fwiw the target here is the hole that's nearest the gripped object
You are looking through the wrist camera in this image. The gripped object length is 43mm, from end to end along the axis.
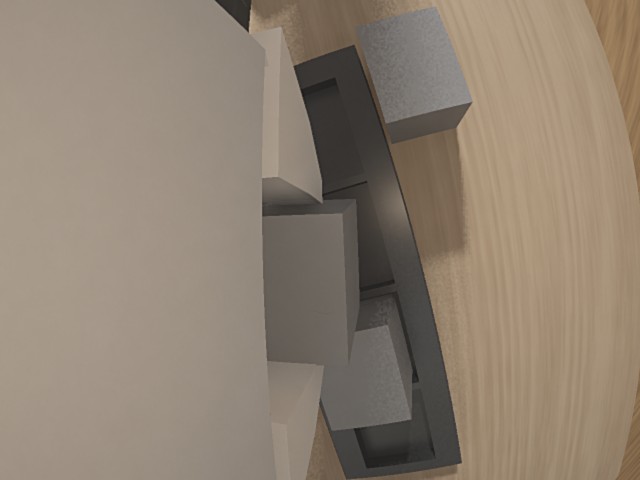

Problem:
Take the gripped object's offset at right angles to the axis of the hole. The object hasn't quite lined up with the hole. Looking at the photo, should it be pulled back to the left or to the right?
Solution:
It should be pulled back to the right.
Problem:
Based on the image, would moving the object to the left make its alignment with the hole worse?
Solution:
Yes
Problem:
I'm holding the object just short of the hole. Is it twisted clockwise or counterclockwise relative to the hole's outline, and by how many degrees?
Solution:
Clockwise, 14 degrees.
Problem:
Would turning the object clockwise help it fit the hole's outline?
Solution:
No.
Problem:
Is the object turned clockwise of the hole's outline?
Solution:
Yes.
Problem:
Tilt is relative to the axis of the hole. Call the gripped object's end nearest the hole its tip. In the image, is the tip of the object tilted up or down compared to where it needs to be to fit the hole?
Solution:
up
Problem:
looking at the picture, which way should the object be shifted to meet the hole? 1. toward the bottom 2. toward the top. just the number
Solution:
2
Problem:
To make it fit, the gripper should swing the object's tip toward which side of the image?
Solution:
Right
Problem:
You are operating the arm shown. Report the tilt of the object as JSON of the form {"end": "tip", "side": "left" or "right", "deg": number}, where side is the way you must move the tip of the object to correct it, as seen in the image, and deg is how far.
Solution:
{"end": "tip", "side": "right", "deg": 4}
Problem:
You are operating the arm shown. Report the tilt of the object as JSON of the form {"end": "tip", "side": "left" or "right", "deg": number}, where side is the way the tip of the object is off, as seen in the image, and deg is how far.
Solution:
{"end": "tip", "side": "left", "deg": 4}
